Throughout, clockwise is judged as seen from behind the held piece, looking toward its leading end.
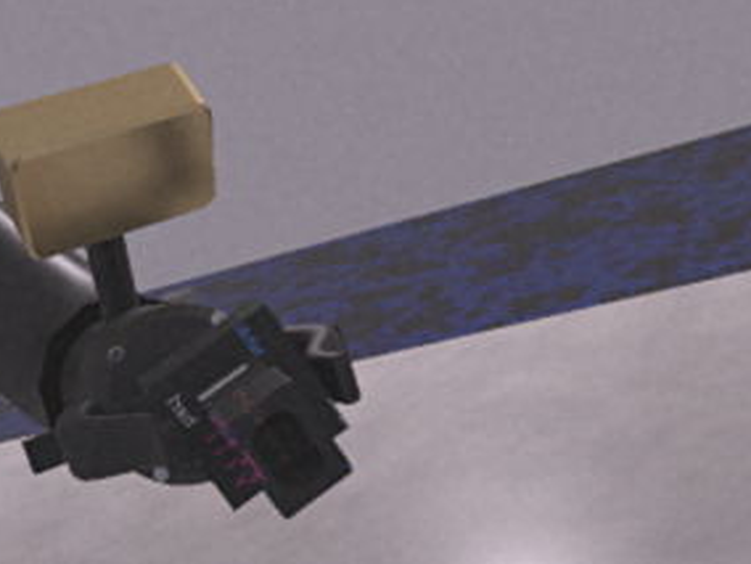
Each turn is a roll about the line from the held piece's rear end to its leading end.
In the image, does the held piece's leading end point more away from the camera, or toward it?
toward
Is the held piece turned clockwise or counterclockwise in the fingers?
clockwise
